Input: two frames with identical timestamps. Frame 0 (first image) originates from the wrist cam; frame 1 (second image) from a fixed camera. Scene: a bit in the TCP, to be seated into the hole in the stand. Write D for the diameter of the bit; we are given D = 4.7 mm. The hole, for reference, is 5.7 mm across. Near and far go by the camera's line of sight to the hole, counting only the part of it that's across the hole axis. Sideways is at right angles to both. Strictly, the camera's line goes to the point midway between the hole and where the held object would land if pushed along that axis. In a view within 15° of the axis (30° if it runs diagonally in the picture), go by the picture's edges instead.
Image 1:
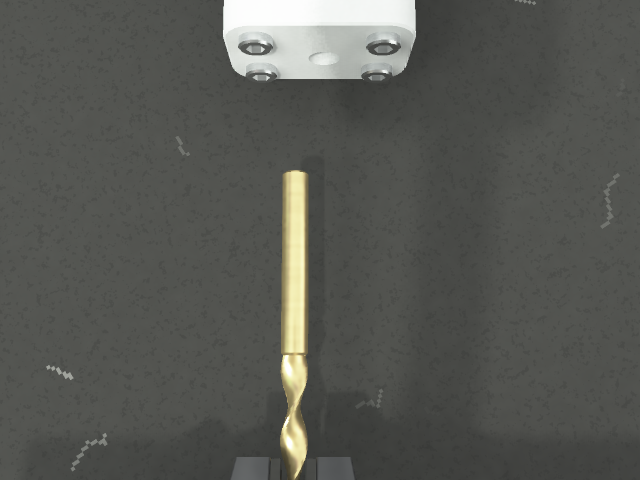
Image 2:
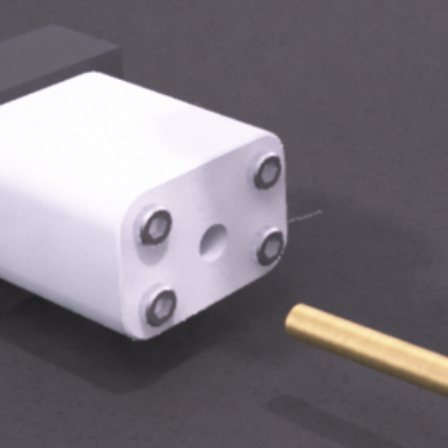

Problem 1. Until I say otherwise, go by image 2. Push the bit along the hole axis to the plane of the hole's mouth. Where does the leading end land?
(188, 274)
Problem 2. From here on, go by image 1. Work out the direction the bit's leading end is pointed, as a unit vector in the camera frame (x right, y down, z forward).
[0.00, -0.98, 0.19]
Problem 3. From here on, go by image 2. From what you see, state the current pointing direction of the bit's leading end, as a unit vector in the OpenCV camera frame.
[-0.82, -0.18, 0.53]
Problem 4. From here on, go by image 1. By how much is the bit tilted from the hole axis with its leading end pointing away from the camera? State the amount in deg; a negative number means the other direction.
2
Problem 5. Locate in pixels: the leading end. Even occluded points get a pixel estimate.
(295, 172)
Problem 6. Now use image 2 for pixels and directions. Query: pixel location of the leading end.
(295, 320)
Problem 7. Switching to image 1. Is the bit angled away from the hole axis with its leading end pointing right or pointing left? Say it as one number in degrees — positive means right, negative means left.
0
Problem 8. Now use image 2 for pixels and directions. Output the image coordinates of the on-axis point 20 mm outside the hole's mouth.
(317, 284)
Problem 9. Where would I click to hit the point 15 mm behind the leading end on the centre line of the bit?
(379, 351)
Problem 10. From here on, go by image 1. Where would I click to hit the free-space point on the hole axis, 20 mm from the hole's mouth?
(324, 165)
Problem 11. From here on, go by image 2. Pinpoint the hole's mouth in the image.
(213, 242)
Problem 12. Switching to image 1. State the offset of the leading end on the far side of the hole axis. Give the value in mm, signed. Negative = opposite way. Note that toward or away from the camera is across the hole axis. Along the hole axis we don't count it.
3.0
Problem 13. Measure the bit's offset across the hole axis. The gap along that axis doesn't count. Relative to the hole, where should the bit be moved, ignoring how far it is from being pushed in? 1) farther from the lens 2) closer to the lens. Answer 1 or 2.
2
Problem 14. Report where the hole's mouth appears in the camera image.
(324, 58)
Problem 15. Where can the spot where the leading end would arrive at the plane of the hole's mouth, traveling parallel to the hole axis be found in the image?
(296, 65)
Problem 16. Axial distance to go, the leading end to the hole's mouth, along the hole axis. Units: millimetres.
20.5 mm
